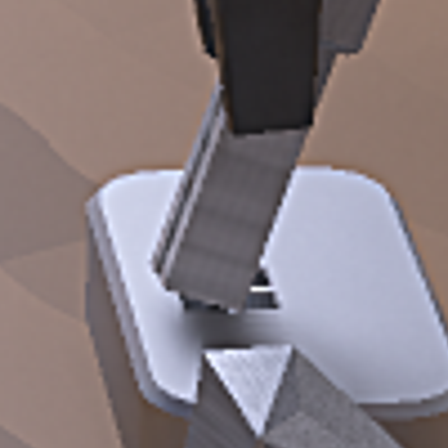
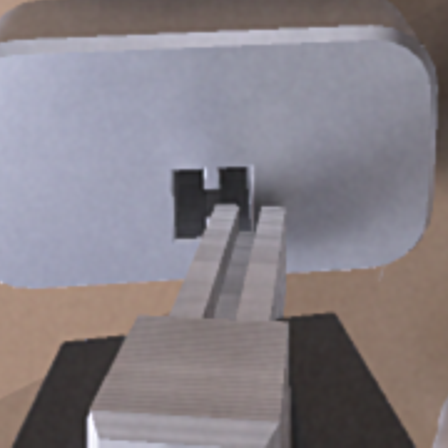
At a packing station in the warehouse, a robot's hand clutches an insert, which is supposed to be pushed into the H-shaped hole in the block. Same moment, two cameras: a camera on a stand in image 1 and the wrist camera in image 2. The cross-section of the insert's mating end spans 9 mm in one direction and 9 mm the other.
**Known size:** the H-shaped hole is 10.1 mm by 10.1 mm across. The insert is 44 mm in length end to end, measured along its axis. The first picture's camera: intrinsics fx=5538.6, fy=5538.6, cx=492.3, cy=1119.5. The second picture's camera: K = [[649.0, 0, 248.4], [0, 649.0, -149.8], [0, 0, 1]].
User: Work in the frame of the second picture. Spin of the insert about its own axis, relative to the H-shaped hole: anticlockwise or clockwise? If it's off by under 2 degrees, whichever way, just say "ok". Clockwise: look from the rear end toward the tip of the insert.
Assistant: ok
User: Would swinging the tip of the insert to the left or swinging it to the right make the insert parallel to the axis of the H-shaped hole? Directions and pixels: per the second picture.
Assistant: Left
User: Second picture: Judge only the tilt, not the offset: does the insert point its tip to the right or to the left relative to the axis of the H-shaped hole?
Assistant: Right
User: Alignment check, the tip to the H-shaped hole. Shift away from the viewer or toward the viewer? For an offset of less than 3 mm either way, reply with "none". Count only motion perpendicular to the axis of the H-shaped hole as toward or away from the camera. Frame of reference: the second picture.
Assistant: Toward
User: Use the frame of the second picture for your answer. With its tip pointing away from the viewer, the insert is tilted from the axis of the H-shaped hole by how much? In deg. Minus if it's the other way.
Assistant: +20
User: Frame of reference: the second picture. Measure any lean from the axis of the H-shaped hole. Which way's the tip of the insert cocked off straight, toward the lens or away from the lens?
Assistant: Away
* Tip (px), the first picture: (194, 290)
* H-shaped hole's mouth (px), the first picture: (225, 289)
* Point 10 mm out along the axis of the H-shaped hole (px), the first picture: (228, 203)
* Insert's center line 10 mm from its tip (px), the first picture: (226, 203)
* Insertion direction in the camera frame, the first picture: [-0.06, 0.83, 0.55]
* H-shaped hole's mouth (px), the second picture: (212, 204)
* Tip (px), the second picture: (250, 243)
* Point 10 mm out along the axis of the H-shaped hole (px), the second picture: (213, 266)
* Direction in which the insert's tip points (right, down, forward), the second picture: [0.10, 0.17, 0.98]
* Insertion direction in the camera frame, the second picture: [-0.06, -0.17, 0.98]
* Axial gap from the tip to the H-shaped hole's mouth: 2 mm
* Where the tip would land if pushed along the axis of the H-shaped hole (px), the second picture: (249, 230)
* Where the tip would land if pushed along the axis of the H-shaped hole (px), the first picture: (194, 309)
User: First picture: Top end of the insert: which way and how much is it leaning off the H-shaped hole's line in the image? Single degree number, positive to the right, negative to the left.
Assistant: 18°
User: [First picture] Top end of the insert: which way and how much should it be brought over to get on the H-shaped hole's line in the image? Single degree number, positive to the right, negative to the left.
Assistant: -18°
